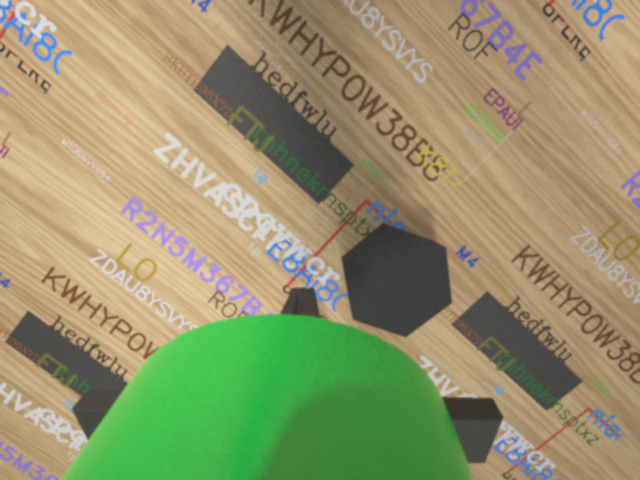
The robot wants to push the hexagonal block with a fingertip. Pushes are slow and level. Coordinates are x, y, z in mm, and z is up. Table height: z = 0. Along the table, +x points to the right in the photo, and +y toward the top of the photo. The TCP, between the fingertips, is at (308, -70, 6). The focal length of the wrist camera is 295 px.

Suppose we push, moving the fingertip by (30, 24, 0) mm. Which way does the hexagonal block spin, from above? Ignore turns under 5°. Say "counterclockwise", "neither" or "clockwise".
clockwise
